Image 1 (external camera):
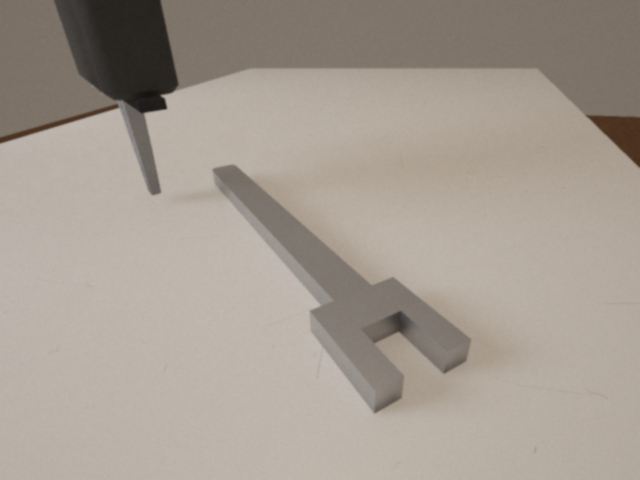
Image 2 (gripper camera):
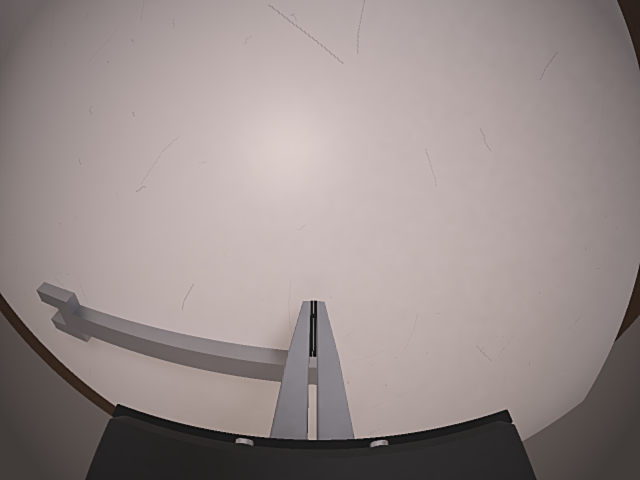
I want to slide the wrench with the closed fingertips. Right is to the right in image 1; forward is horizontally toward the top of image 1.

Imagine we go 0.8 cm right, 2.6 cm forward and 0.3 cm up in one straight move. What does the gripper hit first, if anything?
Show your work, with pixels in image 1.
Path of the gripper's tip: (155, 192) to (176, 175)
Height above the table: 0.7 cm to 1.0 cm
Nothing is in the way.
Answer: Nothing
